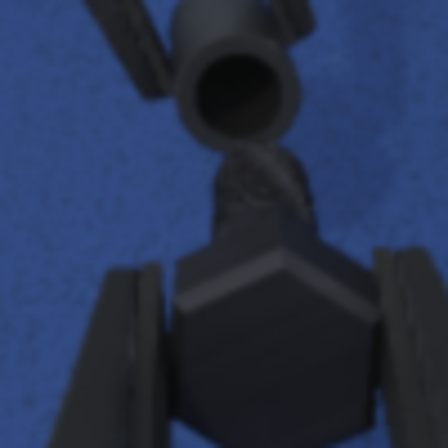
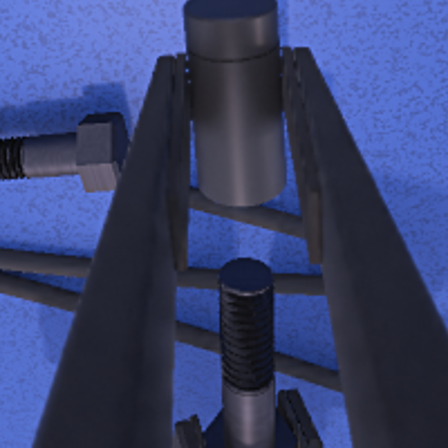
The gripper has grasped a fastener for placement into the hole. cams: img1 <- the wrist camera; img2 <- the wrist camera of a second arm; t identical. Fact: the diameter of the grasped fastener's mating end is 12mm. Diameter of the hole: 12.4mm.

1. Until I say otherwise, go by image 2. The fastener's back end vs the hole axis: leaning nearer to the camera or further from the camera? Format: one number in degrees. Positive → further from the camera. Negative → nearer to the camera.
-3

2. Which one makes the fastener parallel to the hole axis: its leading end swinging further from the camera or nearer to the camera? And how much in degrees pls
Nearer, 3°

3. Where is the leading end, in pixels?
[245, 273]

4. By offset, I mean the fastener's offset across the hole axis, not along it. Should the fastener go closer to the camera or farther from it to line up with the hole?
Closer

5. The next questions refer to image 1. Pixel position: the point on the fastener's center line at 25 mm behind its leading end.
[266, 259]

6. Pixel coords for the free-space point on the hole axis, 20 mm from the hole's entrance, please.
[250, 141]

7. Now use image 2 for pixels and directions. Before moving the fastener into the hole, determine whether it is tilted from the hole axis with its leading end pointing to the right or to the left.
Right

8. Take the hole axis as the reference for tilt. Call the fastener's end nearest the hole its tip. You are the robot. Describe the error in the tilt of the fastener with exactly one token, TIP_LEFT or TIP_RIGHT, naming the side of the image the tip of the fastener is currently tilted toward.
TIP_RIGHT

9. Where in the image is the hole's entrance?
[242, 180]

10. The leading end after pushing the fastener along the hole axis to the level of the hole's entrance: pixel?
[238, 169]

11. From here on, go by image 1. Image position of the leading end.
[260, 184]

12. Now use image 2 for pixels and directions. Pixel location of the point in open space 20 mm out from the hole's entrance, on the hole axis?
[248, 266]

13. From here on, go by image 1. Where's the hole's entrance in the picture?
[238, 96]

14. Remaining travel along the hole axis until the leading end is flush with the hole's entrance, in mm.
24.9 mm

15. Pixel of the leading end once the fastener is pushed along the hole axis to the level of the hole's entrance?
[245, 122]

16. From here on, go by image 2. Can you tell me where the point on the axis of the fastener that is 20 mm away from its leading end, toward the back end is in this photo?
[247, 356]

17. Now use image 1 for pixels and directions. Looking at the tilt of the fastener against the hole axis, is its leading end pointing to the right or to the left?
Right

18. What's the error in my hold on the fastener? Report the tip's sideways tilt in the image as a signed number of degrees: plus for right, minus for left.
3°
